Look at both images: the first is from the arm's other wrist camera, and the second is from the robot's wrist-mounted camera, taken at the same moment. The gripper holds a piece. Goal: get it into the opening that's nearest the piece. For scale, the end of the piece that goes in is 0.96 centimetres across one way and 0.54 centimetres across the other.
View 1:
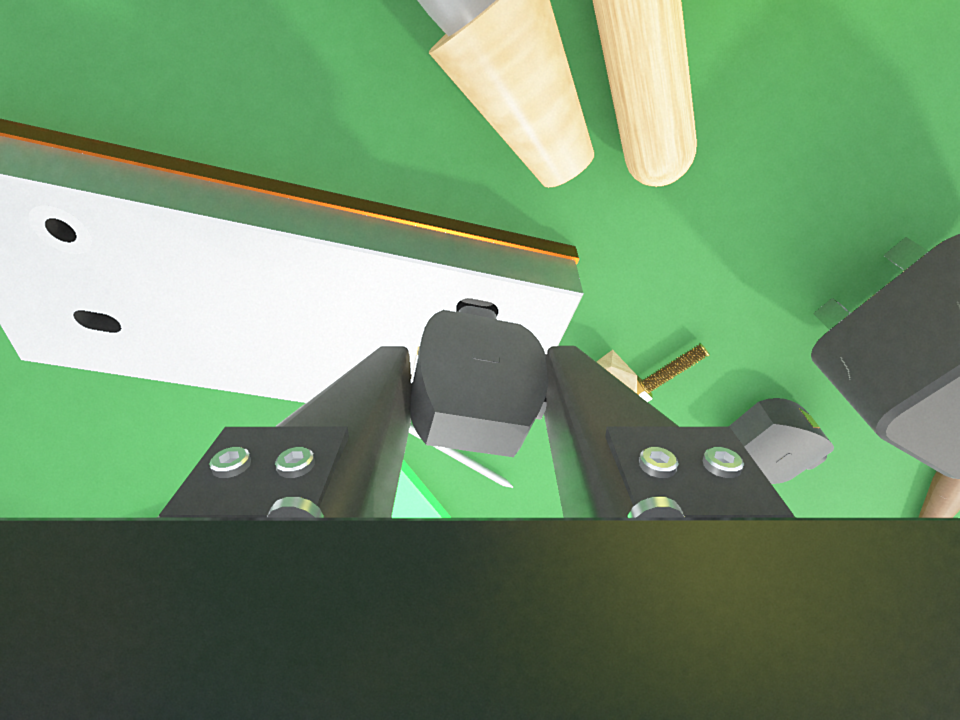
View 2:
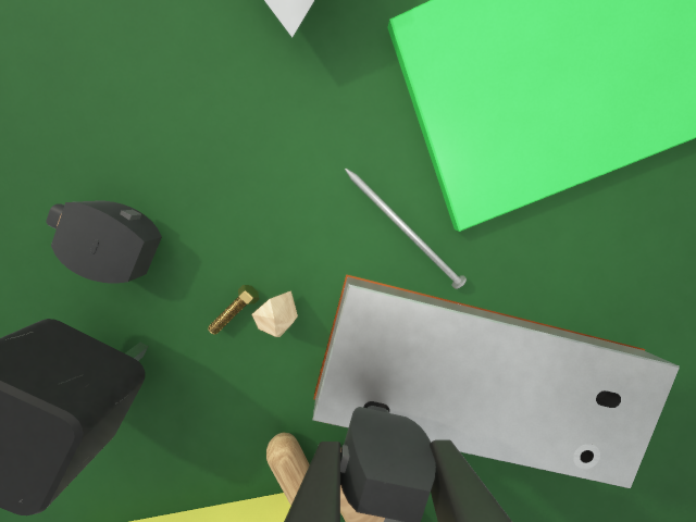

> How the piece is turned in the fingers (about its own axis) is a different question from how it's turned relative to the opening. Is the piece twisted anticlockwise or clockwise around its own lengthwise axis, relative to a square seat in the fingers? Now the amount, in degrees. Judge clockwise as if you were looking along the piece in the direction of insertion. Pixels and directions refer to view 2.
Clockwise, 14°
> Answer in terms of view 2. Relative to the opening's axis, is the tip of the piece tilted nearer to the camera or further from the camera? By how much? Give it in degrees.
0°
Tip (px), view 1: [477, 315]
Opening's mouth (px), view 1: [477, 310]
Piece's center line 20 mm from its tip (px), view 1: [476, 376]
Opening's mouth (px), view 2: [376, 410]
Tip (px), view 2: [377, 412]
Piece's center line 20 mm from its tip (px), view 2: [384, 454]
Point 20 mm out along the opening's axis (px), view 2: [384, 450]
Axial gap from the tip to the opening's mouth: 1.9 mm
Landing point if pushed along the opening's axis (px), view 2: [376, 409]
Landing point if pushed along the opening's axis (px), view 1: [477, 310]
